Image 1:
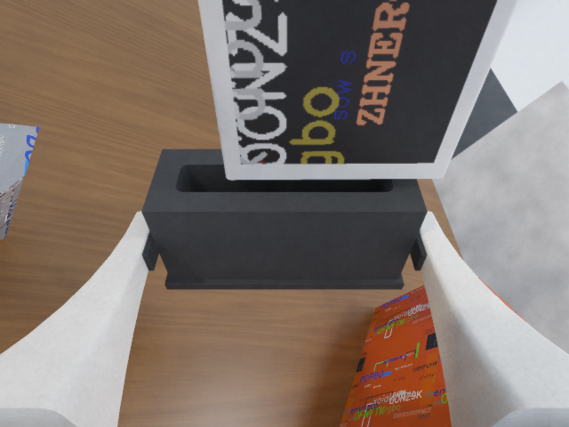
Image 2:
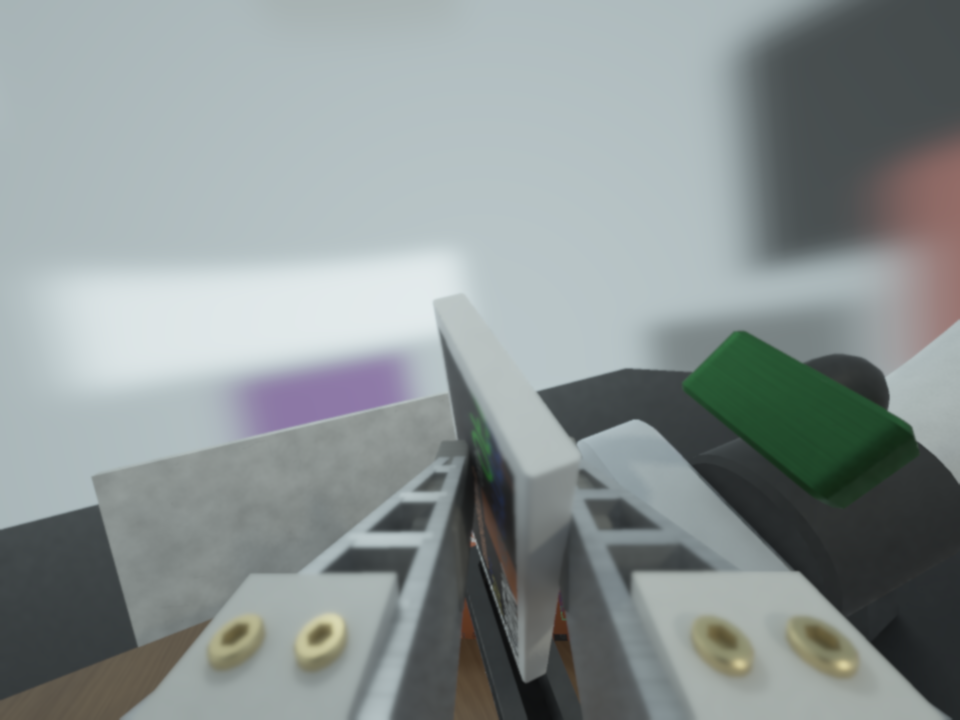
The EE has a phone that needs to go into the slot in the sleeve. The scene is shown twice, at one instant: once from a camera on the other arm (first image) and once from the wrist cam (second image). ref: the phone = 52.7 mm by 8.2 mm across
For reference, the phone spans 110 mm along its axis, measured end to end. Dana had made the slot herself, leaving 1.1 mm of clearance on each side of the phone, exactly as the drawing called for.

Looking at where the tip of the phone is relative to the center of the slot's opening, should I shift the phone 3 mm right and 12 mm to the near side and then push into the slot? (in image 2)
Yes. It's already straight, so go ahead.
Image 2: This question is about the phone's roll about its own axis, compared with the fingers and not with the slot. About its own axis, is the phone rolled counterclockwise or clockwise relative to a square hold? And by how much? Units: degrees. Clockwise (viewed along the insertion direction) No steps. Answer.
counterclockwise, 21°
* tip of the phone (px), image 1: (333, 168)
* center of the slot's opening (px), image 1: (284, 177)
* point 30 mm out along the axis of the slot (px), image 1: (284, 66)
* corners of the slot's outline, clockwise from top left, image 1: (181, 164), (387, 164), (394, 192), (174, 192)
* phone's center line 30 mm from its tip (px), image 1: (349, 48)
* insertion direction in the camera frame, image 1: [0.00, 0.66, 0.75]
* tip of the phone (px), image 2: (503, 591)
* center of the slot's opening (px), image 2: (515, 632)
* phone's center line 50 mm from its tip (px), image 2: (498, 522)
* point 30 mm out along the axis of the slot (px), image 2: (513, 600)
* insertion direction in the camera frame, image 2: [0.07, 0.79, 0.61]
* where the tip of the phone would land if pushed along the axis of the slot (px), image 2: (504, 595)
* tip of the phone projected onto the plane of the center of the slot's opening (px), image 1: (332, 180)
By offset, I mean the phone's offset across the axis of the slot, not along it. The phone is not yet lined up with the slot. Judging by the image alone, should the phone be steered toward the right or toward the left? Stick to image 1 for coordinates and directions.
Toward the left
